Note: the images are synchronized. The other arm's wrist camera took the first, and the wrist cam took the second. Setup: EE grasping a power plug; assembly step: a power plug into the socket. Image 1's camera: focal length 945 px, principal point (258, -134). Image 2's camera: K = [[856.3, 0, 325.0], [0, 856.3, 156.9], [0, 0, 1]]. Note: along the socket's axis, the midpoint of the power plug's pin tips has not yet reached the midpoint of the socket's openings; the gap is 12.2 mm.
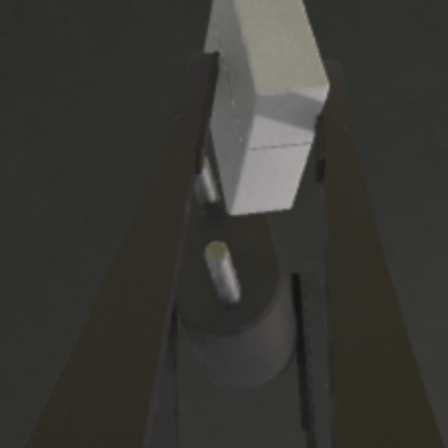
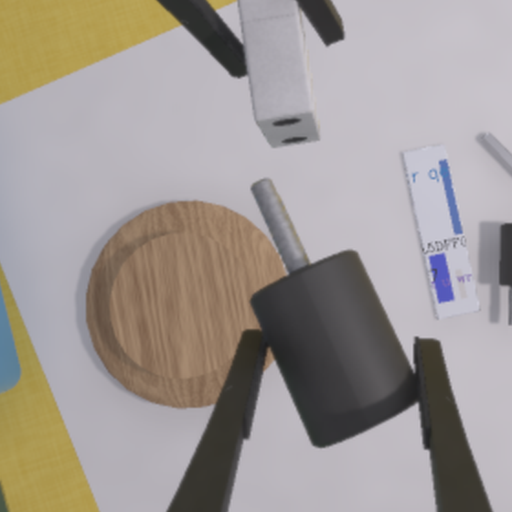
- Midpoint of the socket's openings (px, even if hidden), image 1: (243, 137)
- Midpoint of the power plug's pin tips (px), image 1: (206, 204)
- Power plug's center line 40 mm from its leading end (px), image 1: (236, 298)
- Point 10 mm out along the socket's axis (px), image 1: (235, 168)
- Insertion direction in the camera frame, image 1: [0.15, -0.77, -0.63]
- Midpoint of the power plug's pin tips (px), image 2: (264, 189)
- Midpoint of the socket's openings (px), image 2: (290, 131)
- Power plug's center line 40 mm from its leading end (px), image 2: (349, 375)
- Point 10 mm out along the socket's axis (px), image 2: (297, 178)
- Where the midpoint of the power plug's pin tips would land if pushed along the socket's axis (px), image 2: (256, 131)
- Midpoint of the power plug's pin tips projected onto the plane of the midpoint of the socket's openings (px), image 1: (213, 168)
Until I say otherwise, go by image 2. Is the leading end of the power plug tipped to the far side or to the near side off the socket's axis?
Far side
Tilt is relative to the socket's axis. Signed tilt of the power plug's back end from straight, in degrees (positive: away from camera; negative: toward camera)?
-2°
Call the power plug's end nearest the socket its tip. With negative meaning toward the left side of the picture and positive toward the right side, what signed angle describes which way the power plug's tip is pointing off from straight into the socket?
-16°
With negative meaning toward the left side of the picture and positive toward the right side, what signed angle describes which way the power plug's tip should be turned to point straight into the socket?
+16°
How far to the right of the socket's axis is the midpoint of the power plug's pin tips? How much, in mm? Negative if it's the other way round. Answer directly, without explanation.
-7
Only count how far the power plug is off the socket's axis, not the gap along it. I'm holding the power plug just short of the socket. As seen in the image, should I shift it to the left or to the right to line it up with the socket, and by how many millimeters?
To the right, 7 mm
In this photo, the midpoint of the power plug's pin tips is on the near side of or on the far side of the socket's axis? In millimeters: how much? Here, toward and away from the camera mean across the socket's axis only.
Near side, 5 mm
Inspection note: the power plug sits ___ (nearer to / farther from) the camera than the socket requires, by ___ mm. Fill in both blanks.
Nearer to, 5 mm
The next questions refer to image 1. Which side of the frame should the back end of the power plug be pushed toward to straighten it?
Left
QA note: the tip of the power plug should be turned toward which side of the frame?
Right
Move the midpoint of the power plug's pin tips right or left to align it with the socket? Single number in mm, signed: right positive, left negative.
4
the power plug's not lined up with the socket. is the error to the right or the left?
to the left
